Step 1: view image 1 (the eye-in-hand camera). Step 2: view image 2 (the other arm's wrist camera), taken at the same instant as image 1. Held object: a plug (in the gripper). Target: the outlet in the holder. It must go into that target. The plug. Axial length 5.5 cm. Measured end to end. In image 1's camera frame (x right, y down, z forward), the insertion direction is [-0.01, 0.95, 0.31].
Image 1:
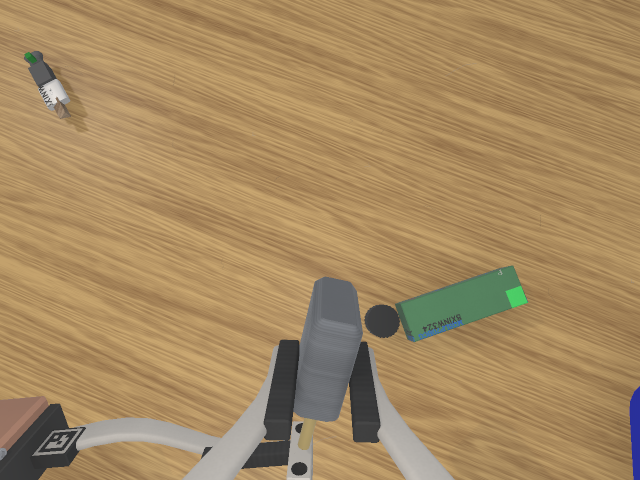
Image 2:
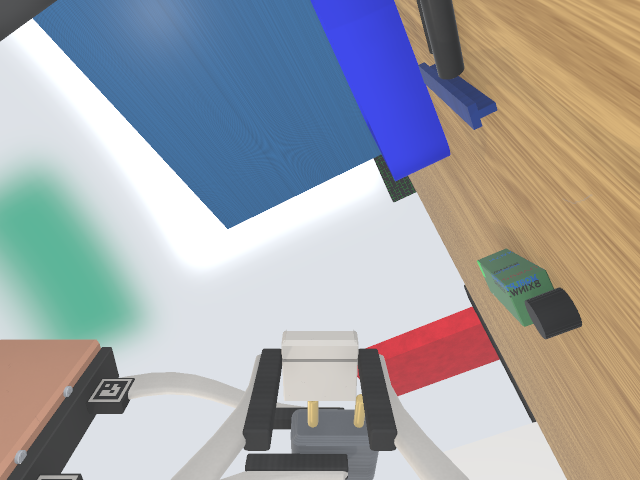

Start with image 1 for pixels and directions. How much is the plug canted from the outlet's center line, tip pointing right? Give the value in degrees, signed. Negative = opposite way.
-12
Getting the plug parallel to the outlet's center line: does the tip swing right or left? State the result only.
Right
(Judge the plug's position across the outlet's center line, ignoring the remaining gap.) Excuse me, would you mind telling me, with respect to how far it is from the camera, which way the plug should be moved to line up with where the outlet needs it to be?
Nearer the camera
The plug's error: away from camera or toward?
Away from the camera.
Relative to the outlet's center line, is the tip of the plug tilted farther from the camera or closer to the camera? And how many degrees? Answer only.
Farther, 1°
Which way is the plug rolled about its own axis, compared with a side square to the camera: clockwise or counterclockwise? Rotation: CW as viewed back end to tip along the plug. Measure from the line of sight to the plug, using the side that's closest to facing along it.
Counterclockwise
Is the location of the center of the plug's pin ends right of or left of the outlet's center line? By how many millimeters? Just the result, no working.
Right, 1.4 mm
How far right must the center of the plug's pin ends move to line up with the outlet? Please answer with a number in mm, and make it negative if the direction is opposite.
-1.4
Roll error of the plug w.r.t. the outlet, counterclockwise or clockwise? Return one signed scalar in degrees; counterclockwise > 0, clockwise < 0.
0
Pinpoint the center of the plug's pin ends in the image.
(304, 426)
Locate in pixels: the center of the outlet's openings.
(300, 447)
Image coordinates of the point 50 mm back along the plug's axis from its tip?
(334, 311)
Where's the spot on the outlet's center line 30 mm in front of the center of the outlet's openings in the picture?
(300, 377)
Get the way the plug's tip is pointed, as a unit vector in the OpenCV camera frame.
[-0.22, 0.92, 0.32]
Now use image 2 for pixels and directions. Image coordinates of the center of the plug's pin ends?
(337, 398)
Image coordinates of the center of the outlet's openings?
(319, 393)
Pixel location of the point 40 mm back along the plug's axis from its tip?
(334, 450)
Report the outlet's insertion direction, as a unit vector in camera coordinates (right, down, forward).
[0.00, -0.91, -0.42]
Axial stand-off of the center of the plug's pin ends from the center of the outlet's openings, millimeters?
3.3 mm
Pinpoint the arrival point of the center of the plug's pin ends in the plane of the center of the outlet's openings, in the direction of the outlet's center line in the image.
(337, 391)
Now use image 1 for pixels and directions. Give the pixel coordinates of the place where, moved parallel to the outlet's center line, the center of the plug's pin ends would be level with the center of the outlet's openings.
(304, 433)
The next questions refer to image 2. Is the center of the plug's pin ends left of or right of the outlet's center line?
Right
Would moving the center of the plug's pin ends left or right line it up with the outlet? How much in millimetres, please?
Left, 6.7 mm
